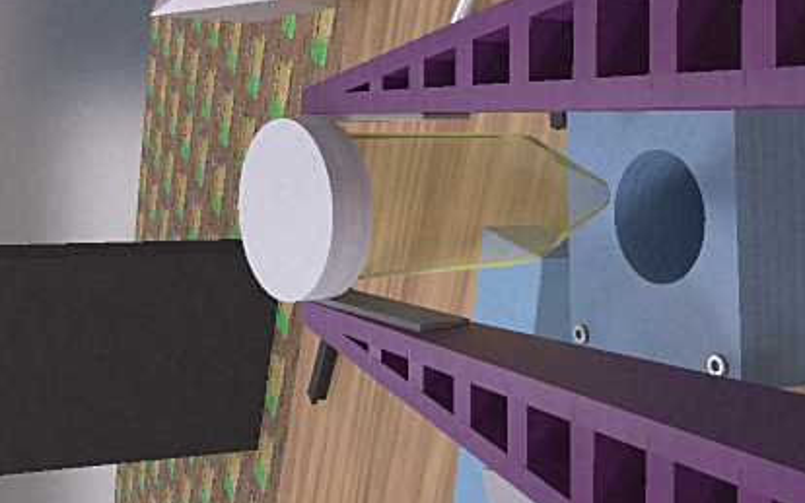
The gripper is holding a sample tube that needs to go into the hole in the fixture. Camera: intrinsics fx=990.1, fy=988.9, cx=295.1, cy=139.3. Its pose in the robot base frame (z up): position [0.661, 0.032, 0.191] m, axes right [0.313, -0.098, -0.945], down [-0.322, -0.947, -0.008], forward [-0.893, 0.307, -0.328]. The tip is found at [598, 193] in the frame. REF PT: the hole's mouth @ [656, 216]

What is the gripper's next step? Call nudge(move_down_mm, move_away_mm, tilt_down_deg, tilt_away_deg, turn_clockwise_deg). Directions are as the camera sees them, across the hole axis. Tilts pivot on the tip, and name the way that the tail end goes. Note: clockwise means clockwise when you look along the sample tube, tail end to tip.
nudge(5.3, 1.7, -2, 12, 0)
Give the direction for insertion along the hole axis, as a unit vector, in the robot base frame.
[0.00, 0.00, -1.00]
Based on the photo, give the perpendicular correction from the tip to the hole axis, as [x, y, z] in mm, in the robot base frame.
[-2.9, -4.7, 0.0]
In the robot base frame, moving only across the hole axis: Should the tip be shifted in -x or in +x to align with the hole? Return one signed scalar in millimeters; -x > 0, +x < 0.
2.9
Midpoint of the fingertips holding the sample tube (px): [324, 205]
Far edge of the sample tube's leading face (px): [586, 194]
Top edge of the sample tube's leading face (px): [597, 178]
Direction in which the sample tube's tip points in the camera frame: [0.85, -0.01, 0.52]
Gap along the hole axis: 16.5 mm
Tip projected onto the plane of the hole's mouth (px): [660, 193]
